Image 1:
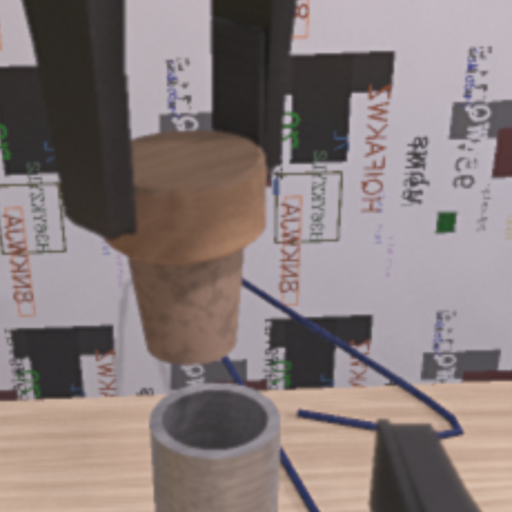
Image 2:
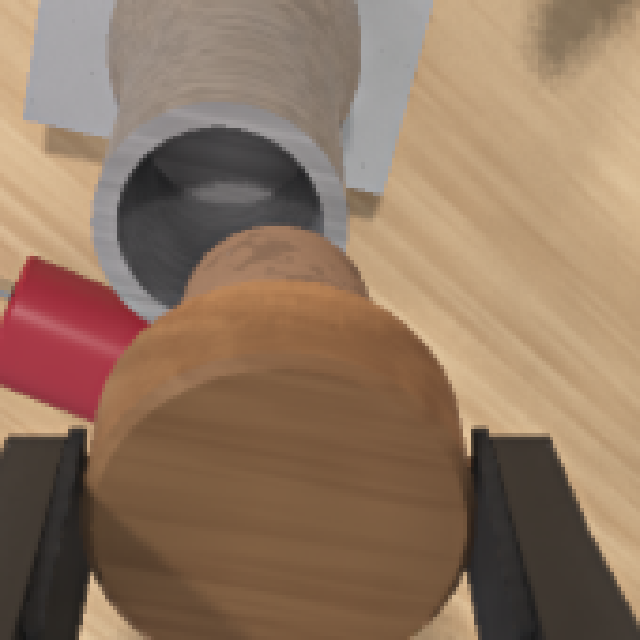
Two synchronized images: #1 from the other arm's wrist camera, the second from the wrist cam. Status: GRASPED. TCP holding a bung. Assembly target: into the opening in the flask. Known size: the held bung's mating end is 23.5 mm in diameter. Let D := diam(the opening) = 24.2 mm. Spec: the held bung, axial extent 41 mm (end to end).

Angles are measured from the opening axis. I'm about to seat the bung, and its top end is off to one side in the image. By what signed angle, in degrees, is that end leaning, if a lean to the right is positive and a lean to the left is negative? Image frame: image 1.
-1.8°

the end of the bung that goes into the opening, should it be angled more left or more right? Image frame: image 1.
left

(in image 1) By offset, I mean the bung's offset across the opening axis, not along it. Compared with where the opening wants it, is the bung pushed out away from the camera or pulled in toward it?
Pulled in

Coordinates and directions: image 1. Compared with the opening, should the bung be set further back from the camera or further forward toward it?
Further back

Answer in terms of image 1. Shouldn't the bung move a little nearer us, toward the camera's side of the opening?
No

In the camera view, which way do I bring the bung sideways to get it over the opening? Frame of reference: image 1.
To the right
